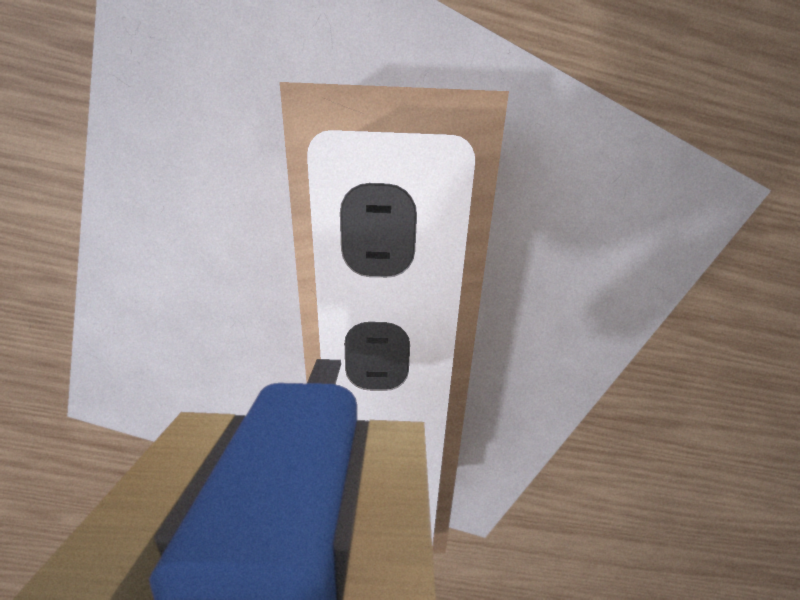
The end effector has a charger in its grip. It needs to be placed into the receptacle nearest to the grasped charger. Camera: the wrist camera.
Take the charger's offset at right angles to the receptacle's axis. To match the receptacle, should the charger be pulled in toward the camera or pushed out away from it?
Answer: Pushed out
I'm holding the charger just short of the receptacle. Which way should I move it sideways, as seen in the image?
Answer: Right.
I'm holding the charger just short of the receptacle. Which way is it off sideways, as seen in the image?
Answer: Left.
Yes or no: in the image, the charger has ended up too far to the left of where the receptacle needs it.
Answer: Yes
